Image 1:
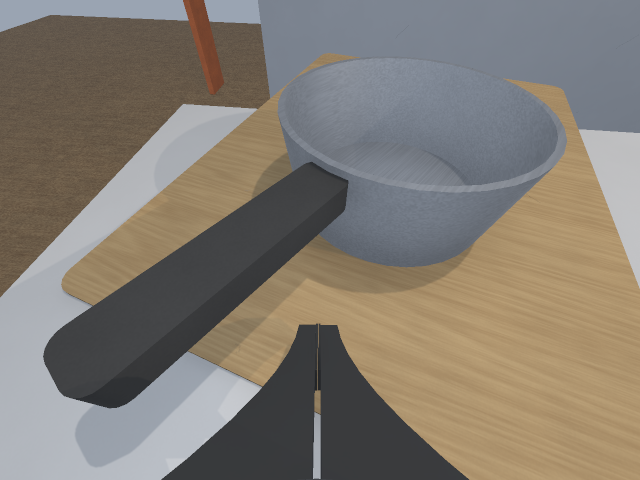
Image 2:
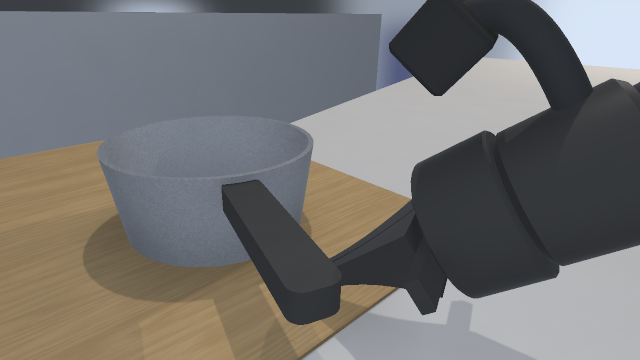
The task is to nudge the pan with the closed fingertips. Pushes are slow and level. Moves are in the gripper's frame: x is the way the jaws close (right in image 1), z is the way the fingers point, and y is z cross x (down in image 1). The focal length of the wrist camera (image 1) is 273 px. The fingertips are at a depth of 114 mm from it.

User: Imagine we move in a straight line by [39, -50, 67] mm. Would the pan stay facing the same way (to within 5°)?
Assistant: Yes.
